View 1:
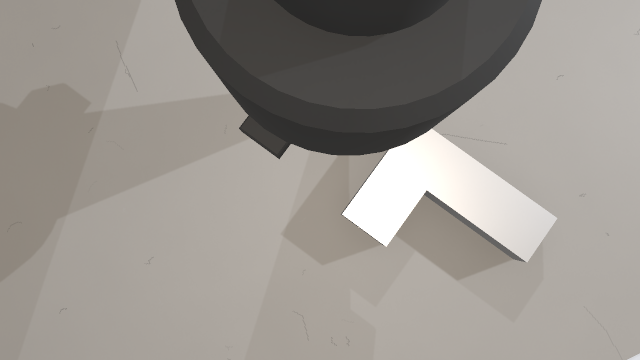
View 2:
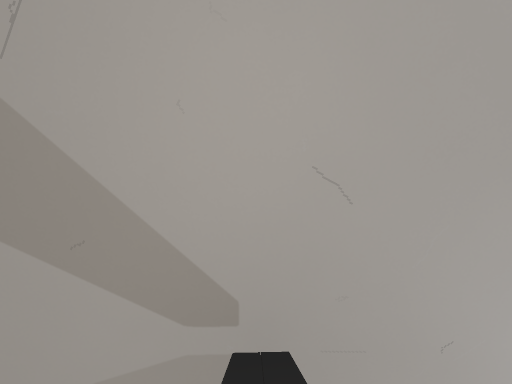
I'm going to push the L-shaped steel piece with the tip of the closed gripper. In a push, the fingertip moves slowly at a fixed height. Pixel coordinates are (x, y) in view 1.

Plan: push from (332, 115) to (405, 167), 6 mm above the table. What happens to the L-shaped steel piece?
It slides along with almost no turn.
